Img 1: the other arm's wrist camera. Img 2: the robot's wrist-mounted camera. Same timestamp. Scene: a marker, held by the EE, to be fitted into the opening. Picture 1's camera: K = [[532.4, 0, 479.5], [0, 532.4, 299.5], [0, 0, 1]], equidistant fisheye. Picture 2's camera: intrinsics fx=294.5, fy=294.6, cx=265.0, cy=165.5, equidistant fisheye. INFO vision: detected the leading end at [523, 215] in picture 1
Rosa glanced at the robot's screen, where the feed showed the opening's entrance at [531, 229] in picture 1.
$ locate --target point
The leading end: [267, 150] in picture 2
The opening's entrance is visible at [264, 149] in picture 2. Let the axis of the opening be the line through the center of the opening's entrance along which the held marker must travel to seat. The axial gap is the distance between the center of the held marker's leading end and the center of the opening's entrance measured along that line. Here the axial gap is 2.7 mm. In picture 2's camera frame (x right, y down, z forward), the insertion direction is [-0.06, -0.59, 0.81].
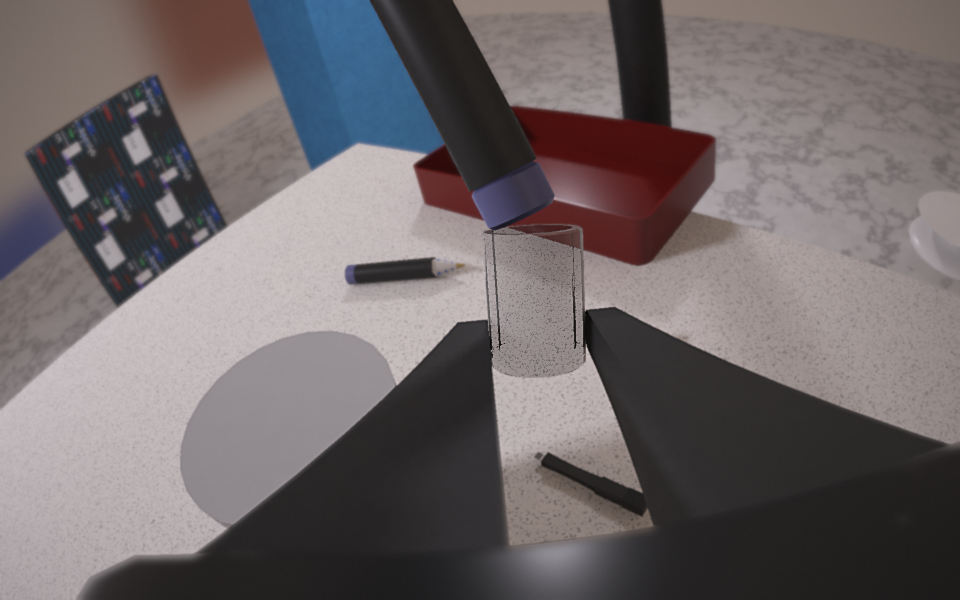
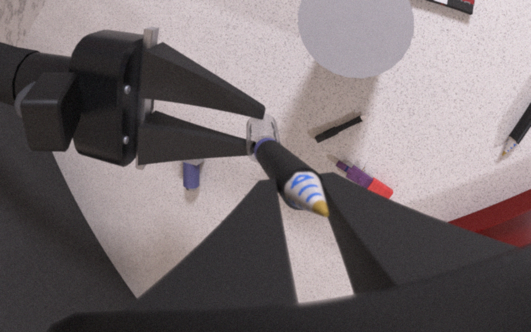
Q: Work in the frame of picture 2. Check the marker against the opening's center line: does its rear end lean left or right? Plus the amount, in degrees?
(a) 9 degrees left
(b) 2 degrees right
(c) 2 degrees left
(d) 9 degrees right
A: d
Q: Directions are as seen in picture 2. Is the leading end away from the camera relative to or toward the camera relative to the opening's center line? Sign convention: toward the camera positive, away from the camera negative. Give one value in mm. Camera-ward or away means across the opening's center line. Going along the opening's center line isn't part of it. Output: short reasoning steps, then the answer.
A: Picture 2: leading end at [267, 150], opening at [264, 149]
Picture 1: leading end at [523, 215], opening at [531, 229]
Let g be the gap along the axis, d the offset away from picture 2's camera, and s the offset to the right in picture 2
s ≈ 1.6 mm
In picture 2 it looks 0.7 mm out along the axis: 0.54 g + 0.84 d - 0.01 s = 0.7
In picture 1 it looks 2.8 mm out along the axis: 1.0 g + 0.04 d + 0.09 s = 2.8
Solving: g = 2.7 mm, d = -0.9 mm
=> +0.9
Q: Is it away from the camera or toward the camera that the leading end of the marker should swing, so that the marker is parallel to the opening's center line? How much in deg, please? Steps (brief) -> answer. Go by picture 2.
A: Leading end at [267, 150]
50 mm back along its center line: [288, 174]
If it were straight, that would be at [274, 213]
The difference has a component of 31.8 px toward the camera
At about 1.78 px/mm, that's 31.8 / 1.78 = 17.9 mm
Its rear end leans asin(17.9 / 50) = 21° that way, so its leading end points away from the camera
=> toward, 21 degrees
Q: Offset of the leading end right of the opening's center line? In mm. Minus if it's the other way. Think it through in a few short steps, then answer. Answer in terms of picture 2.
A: Leading end at [267, 150], opening at [264, 149]
Gap along the axis ≈ 2.7 mm
Pushed straight in, it lands at [266, 148]
Its miss has a component of 2.8 px right
Scale that way ≈ 1.74 px/mm
Offset = 2.8 / 1.74 = 1.6 mm
=> +1.6
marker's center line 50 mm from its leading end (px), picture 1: [413, 5]
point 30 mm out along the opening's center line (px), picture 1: [522, 82]
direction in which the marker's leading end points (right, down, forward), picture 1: [0.45, 0.87, 0.19]
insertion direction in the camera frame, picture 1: [0.07, 0.97, 0.22]
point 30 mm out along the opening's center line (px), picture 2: [267, 182]
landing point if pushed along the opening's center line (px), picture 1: [524, 228]
